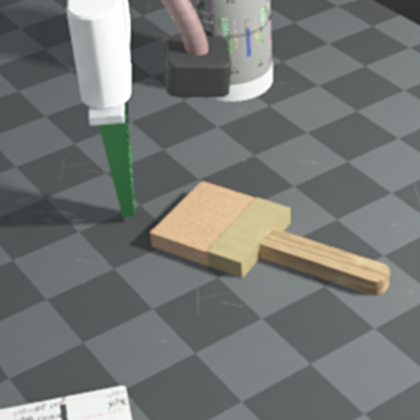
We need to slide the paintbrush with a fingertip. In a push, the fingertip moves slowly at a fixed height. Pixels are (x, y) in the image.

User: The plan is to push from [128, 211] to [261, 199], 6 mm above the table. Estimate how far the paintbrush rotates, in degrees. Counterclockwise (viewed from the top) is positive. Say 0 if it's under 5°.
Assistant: -28

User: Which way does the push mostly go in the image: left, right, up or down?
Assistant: right
